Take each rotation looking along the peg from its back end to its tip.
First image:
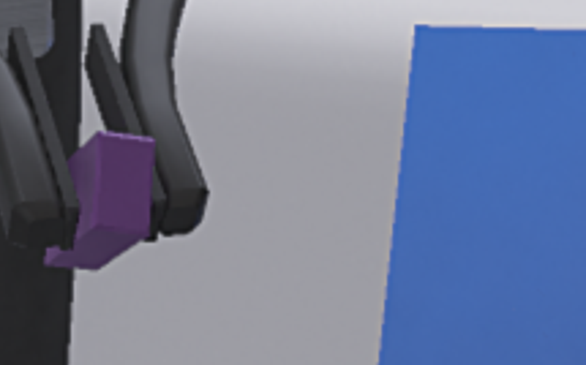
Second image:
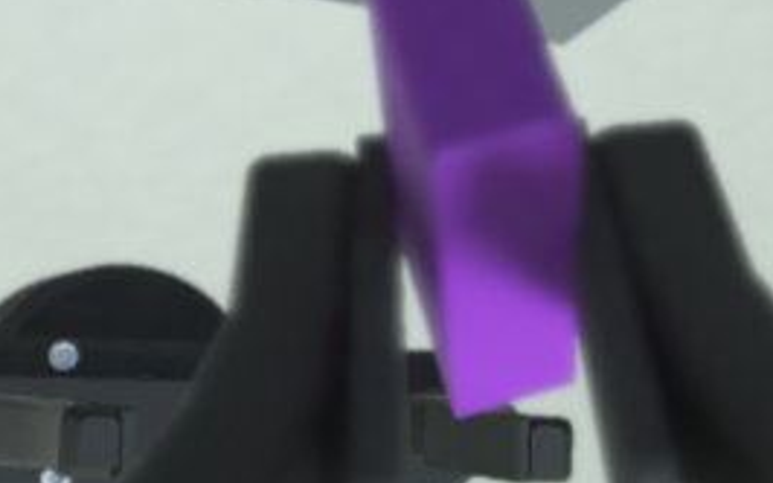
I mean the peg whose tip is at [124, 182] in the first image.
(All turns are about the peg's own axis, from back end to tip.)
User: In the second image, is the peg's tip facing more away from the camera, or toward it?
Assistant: Away
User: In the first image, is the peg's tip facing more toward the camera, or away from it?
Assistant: Toward
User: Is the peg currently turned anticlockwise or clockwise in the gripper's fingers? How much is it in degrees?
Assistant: 12° anticlockwise
